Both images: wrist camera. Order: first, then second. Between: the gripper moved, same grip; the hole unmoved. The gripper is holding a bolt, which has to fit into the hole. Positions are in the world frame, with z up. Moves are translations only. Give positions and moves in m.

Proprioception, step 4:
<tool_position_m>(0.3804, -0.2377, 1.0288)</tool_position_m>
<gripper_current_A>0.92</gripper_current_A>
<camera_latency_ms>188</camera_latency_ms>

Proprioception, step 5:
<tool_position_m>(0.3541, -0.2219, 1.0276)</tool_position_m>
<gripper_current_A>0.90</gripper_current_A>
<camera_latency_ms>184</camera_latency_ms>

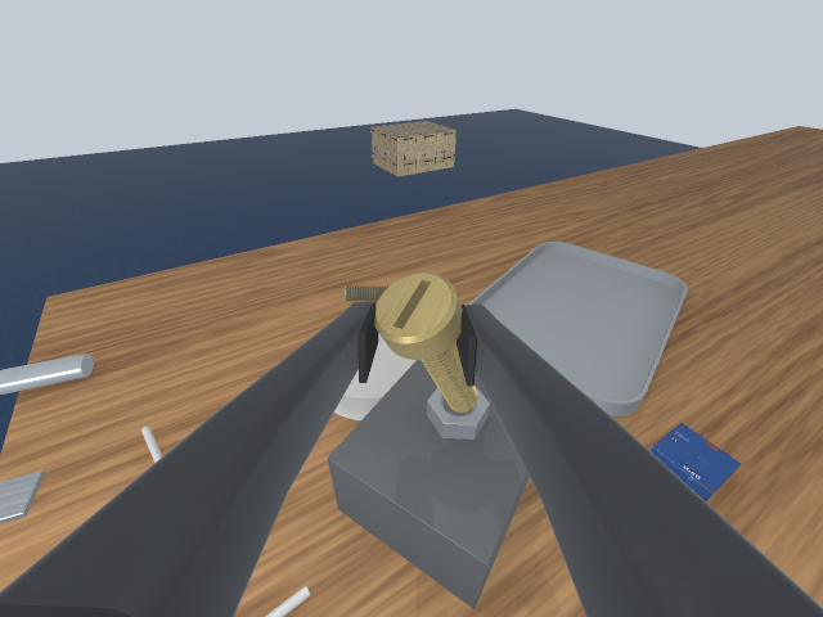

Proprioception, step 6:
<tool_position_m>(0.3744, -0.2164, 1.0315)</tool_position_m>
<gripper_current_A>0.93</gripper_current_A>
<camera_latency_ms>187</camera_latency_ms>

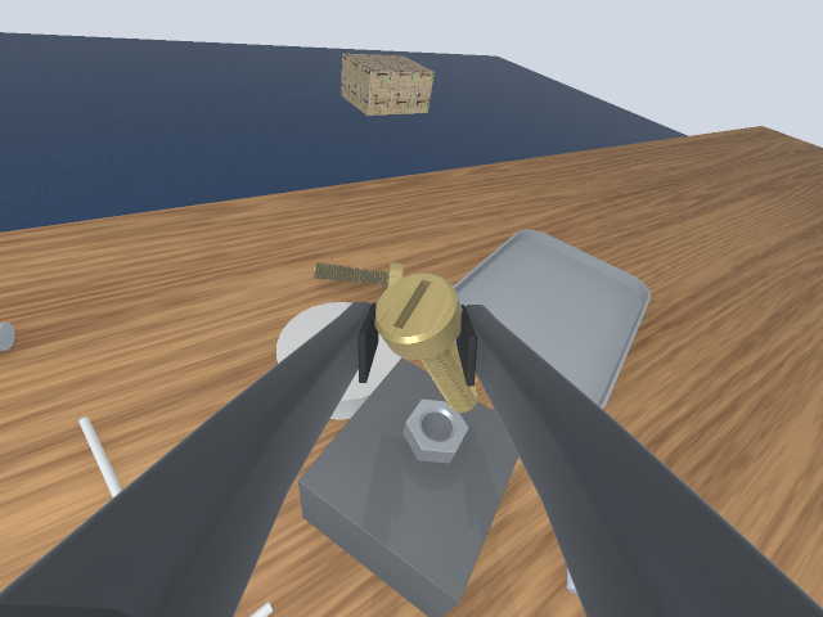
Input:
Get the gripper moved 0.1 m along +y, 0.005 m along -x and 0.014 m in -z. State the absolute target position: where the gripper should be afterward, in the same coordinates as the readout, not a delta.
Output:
(0.3694, -0.1164, 1.0175)

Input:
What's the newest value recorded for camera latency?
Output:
187 ms
